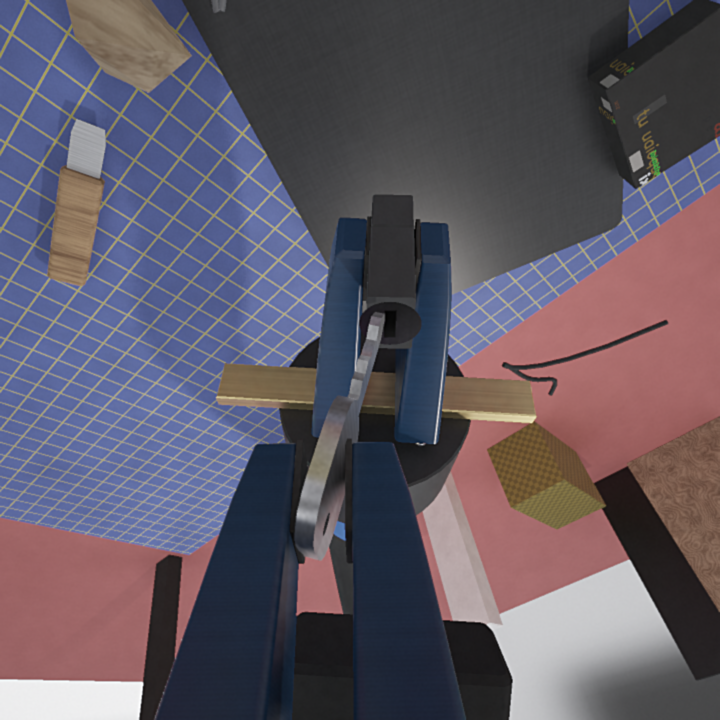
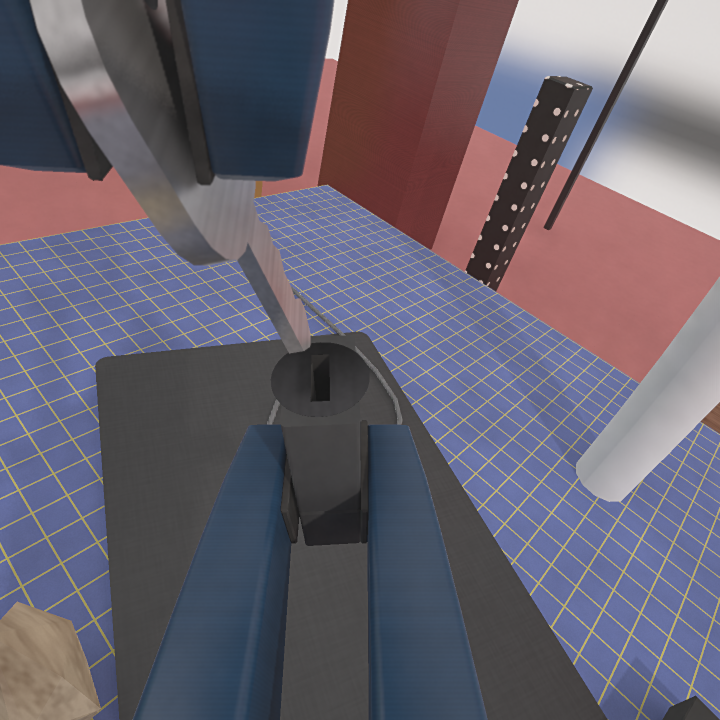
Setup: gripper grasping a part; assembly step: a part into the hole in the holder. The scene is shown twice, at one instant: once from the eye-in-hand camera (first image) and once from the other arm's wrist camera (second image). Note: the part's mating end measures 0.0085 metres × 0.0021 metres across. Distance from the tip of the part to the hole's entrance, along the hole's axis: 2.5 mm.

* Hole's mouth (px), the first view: [390, 324]
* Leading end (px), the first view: [379, 316]
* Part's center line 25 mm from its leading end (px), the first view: [349, 417]
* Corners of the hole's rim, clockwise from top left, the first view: [384, 310], [396, 310], [395, 337], [383, 337]
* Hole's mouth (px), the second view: [320, 377]
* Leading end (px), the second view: [303, 341]
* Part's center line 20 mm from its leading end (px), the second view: [252, 239]
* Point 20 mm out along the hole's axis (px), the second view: [309, 264]
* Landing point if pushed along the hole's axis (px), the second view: [304, 352]
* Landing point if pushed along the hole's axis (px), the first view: [380, 308]

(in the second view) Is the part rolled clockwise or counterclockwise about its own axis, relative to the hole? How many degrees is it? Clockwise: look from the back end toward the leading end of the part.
1 deg clockwise

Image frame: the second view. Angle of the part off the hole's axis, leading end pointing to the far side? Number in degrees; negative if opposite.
+6

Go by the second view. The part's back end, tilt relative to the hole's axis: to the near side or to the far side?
Near side

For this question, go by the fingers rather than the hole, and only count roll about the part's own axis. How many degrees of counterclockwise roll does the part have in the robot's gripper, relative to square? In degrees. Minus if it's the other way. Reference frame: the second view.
+1

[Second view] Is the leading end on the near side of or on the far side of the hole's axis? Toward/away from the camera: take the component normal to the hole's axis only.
Far side

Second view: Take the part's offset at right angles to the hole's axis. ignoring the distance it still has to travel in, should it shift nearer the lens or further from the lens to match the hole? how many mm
nearer the lens, 5.4 mm

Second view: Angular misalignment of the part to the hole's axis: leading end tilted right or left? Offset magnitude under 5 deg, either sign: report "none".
Right

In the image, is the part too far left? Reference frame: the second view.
Yes

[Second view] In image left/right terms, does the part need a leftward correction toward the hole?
No

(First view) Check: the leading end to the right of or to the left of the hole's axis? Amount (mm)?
2.4 mm left

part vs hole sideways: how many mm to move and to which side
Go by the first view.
2.4 mm, right

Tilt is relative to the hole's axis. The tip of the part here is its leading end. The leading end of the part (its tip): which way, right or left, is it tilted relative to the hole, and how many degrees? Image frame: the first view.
Right, 12°

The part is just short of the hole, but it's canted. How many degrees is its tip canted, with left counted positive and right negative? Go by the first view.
-12°
